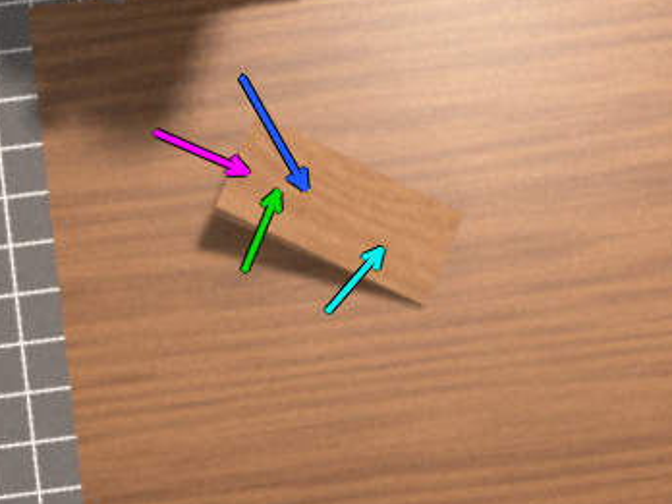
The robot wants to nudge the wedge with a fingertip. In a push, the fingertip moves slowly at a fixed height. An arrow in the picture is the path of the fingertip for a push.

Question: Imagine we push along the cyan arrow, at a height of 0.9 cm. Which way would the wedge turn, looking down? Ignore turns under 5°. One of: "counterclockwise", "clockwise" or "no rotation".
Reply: counterclockwise
